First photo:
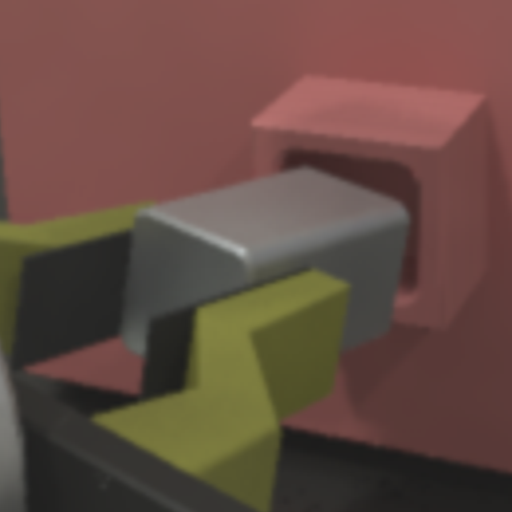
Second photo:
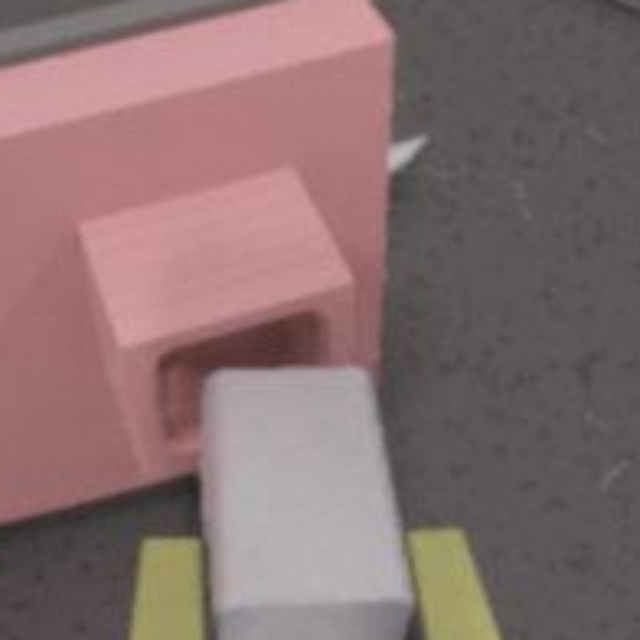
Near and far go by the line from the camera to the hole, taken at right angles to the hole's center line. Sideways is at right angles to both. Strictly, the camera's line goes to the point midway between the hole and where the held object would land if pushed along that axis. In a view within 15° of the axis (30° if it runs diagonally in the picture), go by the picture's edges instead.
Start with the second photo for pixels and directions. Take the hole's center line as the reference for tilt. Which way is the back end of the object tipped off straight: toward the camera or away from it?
The back end is tipped toward the camera.

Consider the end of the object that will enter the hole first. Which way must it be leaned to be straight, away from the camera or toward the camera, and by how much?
Toward the camera, 14°

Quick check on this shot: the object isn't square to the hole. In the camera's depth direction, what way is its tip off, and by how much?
Away from the camera, 14°

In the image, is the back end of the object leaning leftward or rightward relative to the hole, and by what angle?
Leftward, 12°

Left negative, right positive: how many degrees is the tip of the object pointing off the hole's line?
12°

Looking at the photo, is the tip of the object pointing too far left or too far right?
It's pointing too far right.

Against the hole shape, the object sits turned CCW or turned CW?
CW

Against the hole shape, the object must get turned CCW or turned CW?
CCW

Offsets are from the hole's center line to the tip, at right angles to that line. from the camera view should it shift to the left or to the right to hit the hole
to the left

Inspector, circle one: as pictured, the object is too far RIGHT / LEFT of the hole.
Right
